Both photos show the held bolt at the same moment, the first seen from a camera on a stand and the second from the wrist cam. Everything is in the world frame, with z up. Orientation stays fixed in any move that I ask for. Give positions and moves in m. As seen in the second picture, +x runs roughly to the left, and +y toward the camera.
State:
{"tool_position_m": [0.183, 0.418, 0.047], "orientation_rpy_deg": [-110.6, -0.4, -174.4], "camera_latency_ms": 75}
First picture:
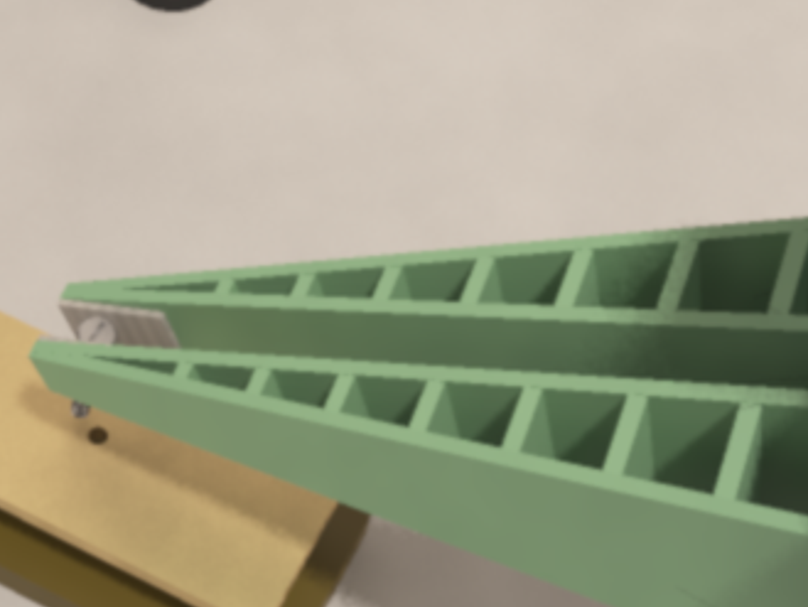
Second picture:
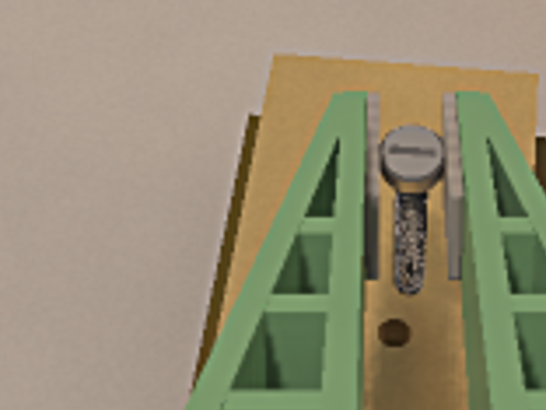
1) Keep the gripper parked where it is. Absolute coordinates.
[0.183, 0.418, 0.047]
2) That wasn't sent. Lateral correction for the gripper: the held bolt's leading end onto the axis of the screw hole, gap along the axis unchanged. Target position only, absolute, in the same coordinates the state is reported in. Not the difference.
[0.184, 0.422, 0.047]
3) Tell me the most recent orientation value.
[-110.6, -0.4, -174.4]
